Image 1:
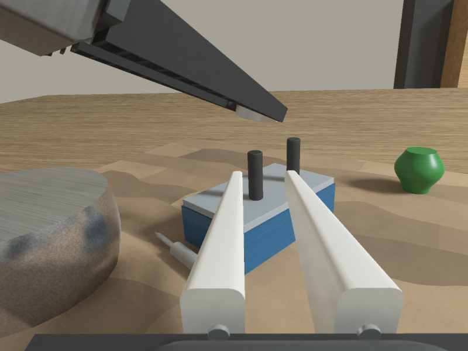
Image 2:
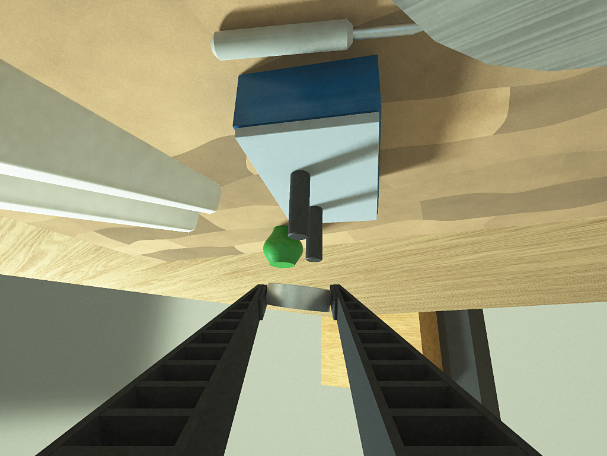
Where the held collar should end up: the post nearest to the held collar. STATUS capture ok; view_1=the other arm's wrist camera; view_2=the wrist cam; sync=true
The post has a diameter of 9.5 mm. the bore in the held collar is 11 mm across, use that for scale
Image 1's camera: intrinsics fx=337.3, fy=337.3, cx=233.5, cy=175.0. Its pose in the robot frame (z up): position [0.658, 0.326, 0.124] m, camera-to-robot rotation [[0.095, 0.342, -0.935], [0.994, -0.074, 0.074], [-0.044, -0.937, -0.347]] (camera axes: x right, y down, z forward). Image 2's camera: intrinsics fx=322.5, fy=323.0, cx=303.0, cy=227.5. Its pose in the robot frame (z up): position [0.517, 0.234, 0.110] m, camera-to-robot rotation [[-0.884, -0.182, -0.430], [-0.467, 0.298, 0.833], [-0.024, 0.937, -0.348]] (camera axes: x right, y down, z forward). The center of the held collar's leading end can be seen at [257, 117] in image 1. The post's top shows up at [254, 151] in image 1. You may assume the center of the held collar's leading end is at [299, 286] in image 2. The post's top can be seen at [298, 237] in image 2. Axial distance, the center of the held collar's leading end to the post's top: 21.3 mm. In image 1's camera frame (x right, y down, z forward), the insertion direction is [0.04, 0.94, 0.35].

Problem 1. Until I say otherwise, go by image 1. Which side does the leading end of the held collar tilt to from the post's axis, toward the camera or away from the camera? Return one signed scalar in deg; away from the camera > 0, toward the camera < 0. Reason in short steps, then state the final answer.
If it were straight, the held collar would be seen about 79° from end-on
It's seen about 80° from end-on
Its back end leans 80 - 79 = 1° away from the camera, so its leading end points toward the camera
Answer: -1
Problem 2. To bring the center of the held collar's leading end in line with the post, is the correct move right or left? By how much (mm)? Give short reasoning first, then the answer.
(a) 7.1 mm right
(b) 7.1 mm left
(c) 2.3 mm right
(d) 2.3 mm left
Leading end at [257, 117], post at [254, 151]
Gap along the axis ≈ 21.3 mm
Pushed straight on, it lands at [258, 150]
Its miss has a component of 3.6 px right
Scale that way ≈ 1.58 px/mm
Offset = 3.6 / 1.58 = 2.3 mm
Answer: d
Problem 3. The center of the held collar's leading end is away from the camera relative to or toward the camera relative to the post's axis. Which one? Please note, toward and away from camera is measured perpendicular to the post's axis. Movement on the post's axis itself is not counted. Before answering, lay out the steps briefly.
Image 1: leading end at [257, 117], post at [254, 151]
Image 2: leading end at [299, 286], post at [298, 237]
Let g be the gap along the axis, d the offset away from image 1's camera, and s the offset to the right in image 1
s ≈ 2.3 mm
In image 1 it looks 21.3 mm out along the axis: 0.96 g + 0.28 d = 21.3
In image 2 it looks 1.3 mm across the axis (right is positive): 0.82 d - 0.58 s = 1.3
Solving: g = 21.3 mm, d = 3.2 mm
Answer: Away
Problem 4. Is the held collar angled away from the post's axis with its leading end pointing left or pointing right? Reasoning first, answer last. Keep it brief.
Leading end at [257, 117]
10 mm back along its center line: [260, 100]
If it were straight, that would be at [257, 100]
The difference has a component of 3.0 px right
At about 1.66 px/mm, that's 3.0 / 1.66 = 1.8 mm
Its back end leans asin(1.8 / 10) = 10° that way, so its leading end points left
Answer: Left
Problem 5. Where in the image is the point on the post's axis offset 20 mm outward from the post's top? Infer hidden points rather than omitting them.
[254, 120]
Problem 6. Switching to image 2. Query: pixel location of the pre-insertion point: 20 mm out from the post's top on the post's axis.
[297, 281]
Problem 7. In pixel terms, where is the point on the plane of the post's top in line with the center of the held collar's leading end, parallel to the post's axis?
[301, 239]
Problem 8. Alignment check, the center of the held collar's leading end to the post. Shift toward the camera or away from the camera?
Toward
